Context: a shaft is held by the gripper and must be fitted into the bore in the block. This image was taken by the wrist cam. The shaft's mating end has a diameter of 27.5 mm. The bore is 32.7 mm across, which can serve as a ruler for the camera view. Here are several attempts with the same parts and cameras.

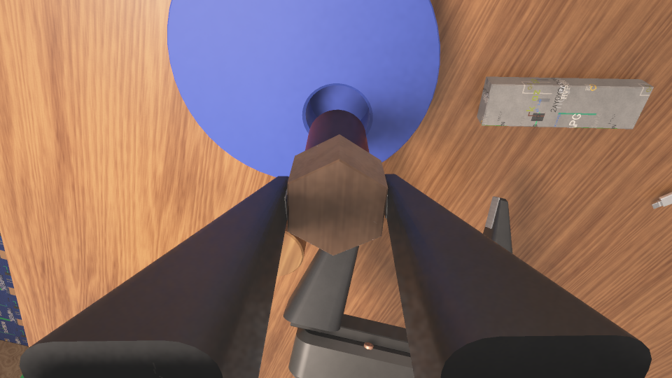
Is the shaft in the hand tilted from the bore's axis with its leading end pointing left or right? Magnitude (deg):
left, 2°
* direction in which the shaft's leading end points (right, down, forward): [0.01, -0.46, 0.89]

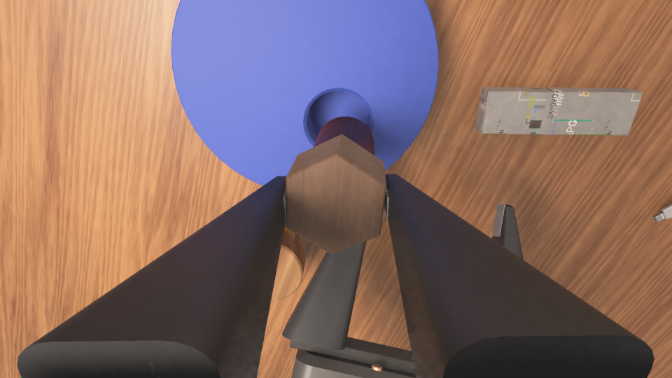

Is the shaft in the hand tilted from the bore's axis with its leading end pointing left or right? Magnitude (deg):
right, 3°
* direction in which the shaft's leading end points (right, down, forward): [0.07, -0.40, 0.91]

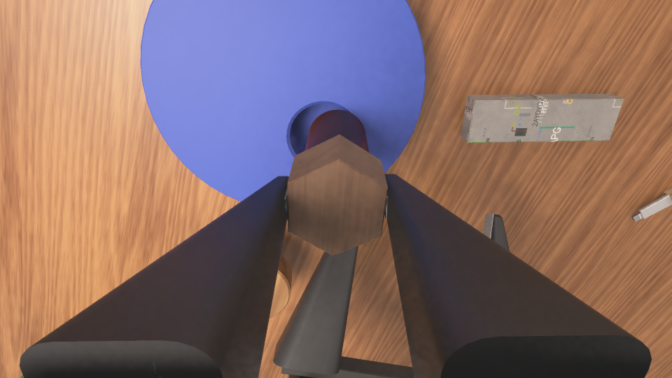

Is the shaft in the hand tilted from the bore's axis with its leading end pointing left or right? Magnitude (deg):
right, 3°
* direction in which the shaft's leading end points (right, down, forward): [0.01, -0.46, 0.89]

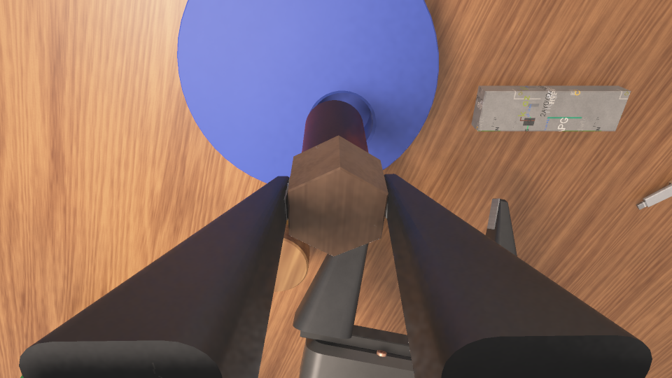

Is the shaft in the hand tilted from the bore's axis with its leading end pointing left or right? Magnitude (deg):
left, 1°
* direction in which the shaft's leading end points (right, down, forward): [-0.02, -0.55, 0.84]

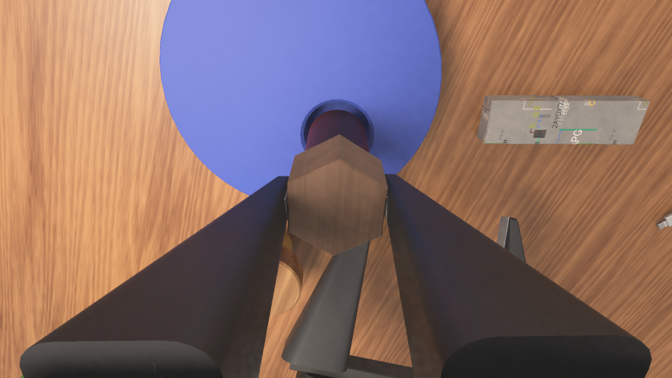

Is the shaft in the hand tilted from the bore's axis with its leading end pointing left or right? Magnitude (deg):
0°
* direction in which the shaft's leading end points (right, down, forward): [0.01, -0.46, 0.89]

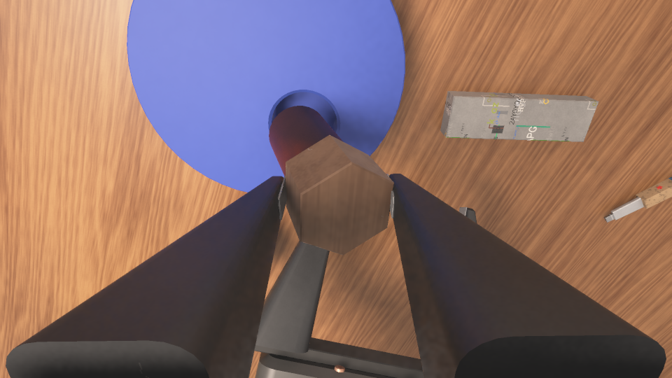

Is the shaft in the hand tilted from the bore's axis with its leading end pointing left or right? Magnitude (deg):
left, 17°
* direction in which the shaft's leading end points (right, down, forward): [-0.31, -0.49, 0.81]

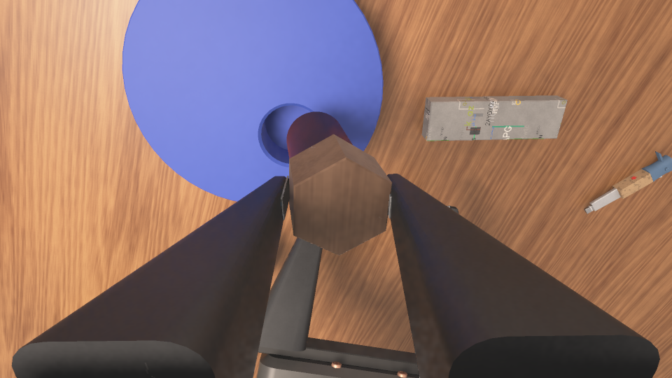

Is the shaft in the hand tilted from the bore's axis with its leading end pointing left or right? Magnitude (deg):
left, 7°
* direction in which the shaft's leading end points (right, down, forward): [-0.17, -0.44, 0.88]

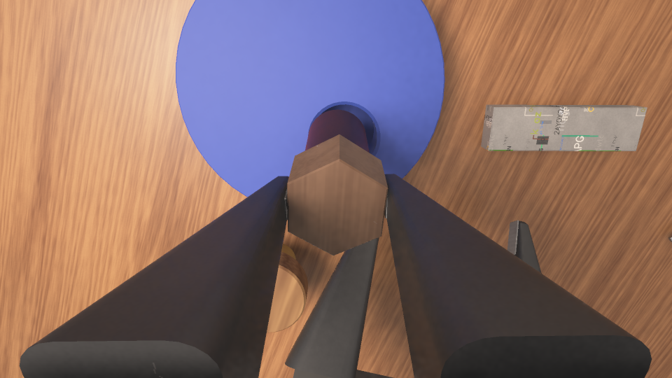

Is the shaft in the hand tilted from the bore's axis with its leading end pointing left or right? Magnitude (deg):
0°
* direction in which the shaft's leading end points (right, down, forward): [0.01, -0.46, 0.89]
